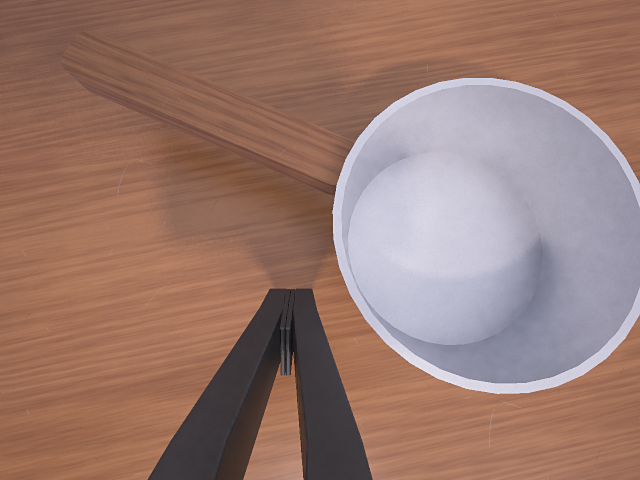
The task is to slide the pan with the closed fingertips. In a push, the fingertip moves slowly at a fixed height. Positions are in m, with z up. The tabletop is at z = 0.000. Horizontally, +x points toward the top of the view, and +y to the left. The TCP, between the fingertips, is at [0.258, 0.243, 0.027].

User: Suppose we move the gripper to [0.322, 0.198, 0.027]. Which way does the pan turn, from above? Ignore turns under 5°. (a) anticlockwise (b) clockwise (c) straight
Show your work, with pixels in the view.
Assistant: The push goes from [291, 309] to [382, 177].
In the view, it goes mostly up.
The center of mass is at [439, 229]. Projected to the push's height, it's at [443, 227].
The push's line passes left of the center of mass.
Pushing up, left of the center of mass, turns it clockwise.
Answer: b
